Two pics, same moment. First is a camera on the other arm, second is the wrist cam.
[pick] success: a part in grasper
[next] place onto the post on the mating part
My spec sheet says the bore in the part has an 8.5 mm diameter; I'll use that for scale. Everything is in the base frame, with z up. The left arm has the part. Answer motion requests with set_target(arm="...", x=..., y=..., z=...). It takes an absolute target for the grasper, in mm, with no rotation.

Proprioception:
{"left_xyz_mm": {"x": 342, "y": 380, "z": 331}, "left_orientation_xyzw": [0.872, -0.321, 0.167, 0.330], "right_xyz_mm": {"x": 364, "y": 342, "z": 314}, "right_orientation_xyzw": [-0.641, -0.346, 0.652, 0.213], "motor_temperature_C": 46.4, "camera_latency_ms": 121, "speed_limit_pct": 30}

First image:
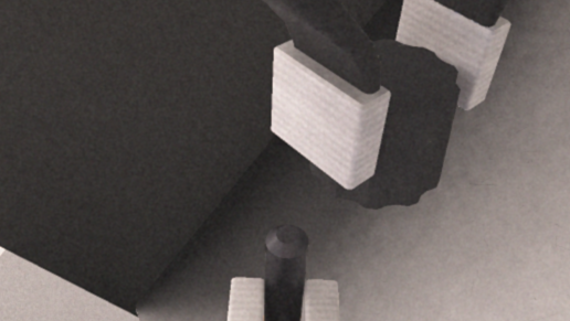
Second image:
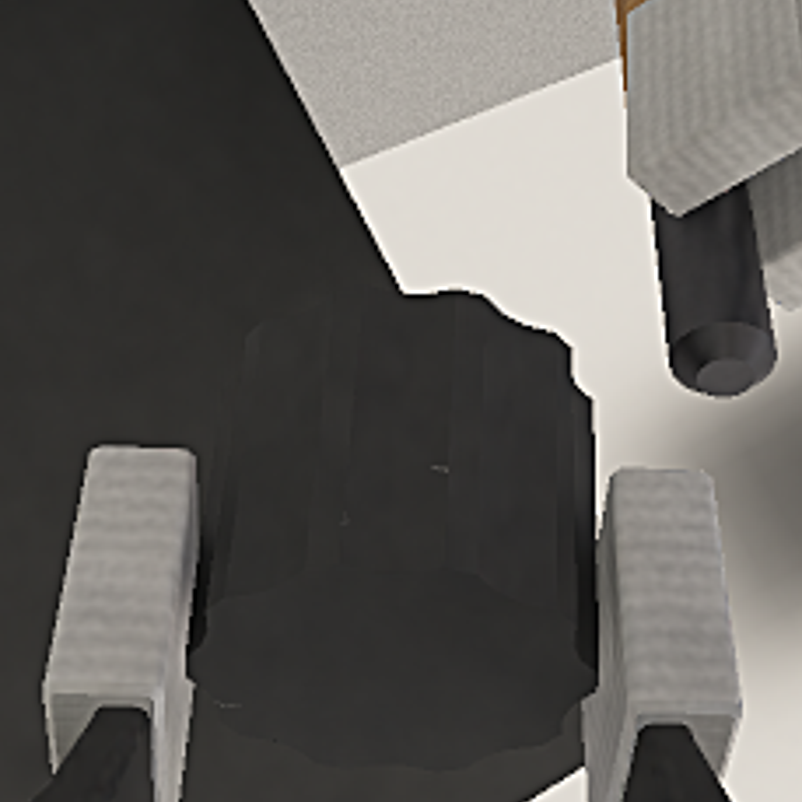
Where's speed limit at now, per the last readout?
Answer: 30%
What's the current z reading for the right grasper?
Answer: 314
